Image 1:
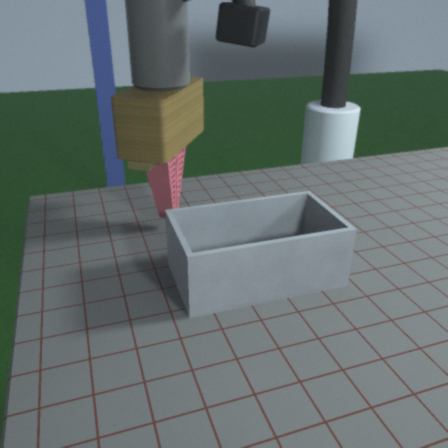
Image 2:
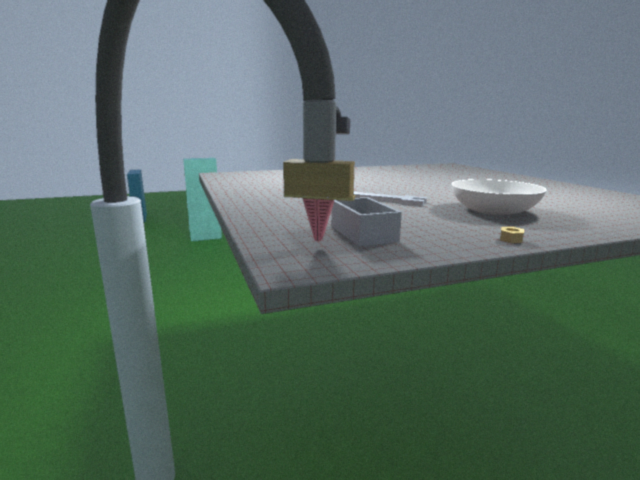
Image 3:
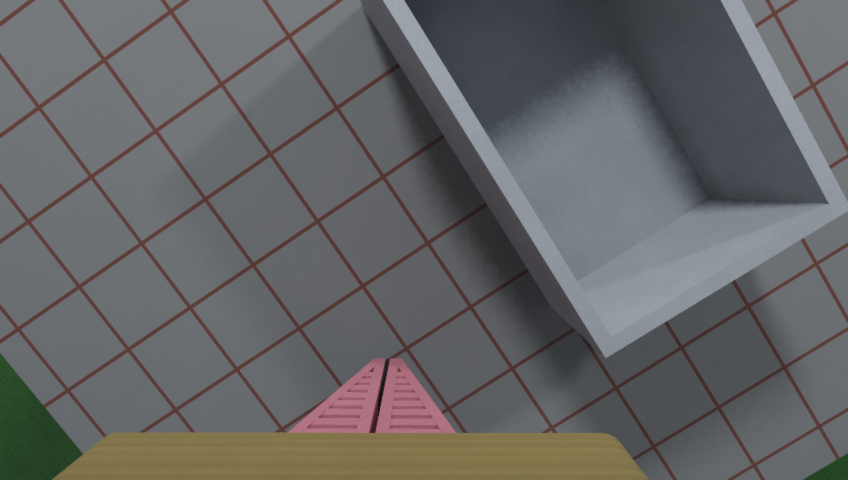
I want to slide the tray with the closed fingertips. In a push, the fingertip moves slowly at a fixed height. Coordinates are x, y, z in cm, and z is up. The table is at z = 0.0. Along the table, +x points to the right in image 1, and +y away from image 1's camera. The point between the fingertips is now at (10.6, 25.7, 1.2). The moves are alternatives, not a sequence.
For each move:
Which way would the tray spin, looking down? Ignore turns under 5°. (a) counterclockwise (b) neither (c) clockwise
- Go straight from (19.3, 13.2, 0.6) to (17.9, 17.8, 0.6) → b
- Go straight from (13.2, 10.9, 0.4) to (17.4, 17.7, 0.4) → c
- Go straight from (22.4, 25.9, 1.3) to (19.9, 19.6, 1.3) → c
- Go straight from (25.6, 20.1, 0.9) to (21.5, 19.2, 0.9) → b
